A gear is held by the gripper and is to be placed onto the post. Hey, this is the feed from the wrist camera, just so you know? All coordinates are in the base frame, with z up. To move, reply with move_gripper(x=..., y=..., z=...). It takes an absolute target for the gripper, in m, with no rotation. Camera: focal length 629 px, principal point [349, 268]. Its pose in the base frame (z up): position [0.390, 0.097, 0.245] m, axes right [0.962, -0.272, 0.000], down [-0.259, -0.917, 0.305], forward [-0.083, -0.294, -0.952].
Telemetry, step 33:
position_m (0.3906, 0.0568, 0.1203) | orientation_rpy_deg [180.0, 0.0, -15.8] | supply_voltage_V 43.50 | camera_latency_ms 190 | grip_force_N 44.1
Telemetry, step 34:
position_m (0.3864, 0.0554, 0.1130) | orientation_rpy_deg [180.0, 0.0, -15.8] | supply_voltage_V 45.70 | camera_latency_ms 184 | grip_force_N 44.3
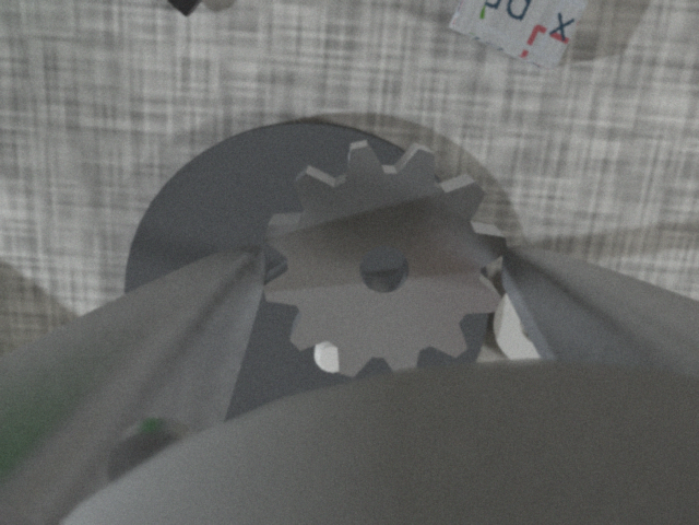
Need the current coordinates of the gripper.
(0.3864, 0.0554, 0.1130)
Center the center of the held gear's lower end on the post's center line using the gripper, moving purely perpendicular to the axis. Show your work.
Now at (0.3864, 0.0554, 0.1130)
Move by (-0.0193, -0.0251, 0.0000)
x: 0.3864 - 0.0193 = 0.3671
y: 0.0554 - 0.0251 = 0.0303
z: 0.1130 + 0.0000 = 0.1130
Answer: move_gripper(x=0.3671, y=0.0303, z=0.1130)
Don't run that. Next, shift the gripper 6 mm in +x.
move_gripper(x=0.3924, y=0.0554, z=0.1130)
